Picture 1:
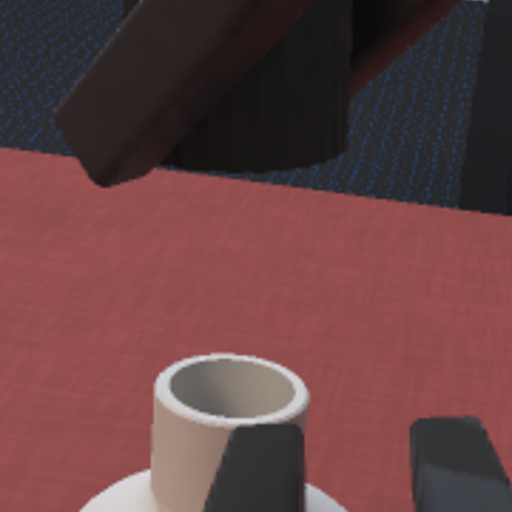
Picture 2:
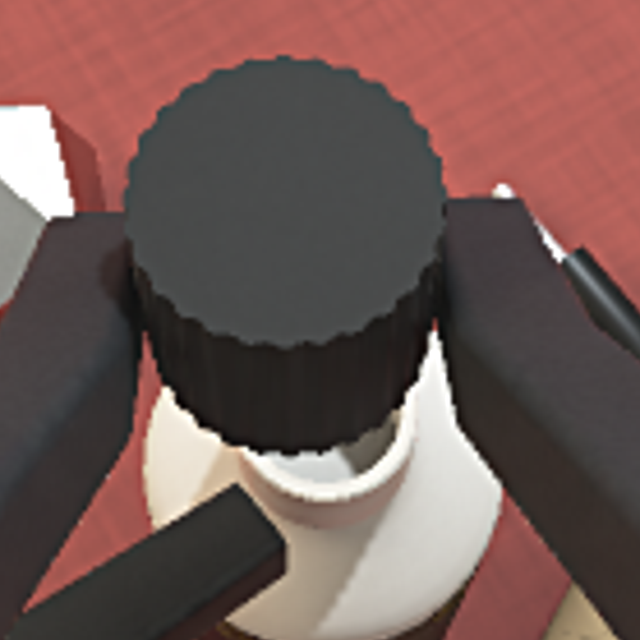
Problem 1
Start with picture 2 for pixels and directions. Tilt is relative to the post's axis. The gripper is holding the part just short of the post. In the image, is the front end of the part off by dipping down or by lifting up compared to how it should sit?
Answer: down
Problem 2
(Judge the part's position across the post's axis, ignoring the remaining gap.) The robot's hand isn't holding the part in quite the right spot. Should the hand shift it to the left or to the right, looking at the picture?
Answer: It should shift it to the right.
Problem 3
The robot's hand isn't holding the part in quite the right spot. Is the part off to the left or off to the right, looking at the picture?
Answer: It's off to the left.
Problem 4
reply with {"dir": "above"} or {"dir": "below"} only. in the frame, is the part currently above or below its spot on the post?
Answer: {"dir": "below"}
